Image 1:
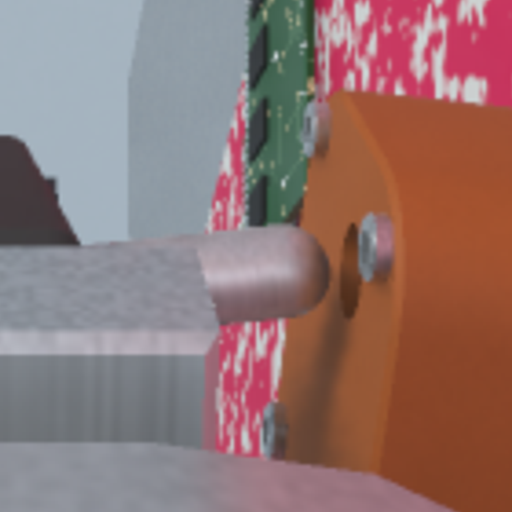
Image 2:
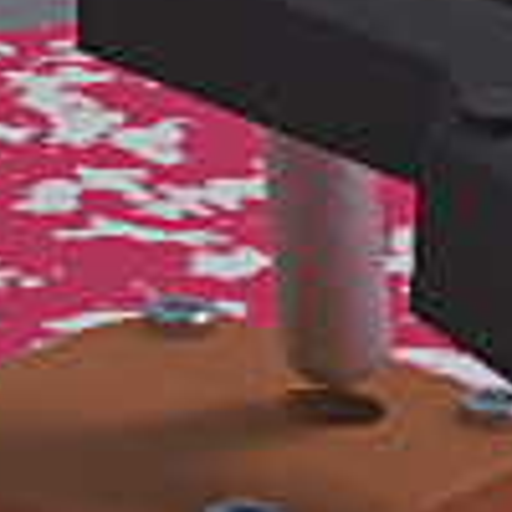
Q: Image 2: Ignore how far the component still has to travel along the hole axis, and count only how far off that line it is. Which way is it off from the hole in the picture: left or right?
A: Right
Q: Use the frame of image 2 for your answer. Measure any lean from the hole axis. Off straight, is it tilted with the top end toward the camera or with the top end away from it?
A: Top toward
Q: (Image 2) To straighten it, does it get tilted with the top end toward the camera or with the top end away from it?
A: Top away
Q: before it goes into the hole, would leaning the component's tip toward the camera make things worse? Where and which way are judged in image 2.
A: no
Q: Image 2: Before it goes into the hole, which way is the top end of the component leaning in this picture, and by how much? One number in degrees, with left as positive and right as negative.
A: 8°
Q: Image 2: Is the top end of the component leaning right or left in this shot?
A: Left.
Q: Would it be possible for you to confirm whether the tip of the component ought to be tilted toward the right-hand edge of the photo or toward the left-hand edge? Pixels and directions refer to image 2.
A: It ought to be tilted toward the left-hand edge.
